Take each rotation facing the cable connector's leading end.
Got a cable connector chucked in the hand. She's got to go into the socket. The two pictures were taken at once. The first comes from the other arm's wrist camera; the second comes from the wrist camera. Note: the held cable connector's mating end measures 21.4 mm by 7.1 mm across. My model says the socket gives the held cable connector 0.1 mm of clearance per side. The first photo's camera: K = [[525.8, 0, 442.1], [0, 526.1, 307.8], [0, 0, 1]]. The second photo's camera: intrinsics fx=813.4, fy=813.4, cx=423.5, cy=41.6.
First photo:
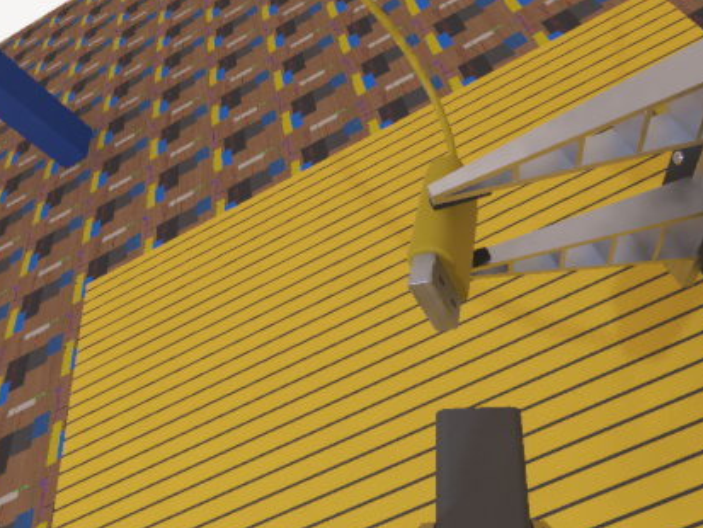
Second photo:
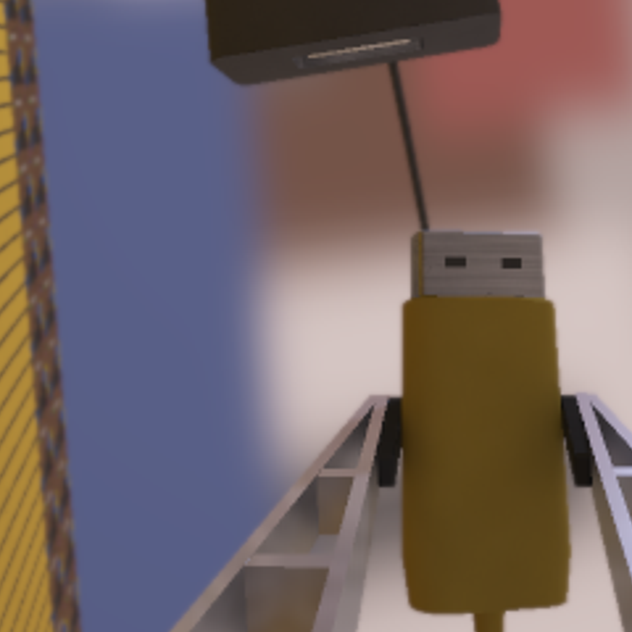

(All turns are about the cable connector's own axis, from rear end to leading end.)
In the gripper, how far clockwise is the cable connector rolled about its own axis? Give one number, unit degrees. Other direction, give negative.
-17
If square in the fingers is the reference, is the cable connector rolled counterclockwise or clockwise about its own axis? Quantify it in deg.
counterclockwise, 17°
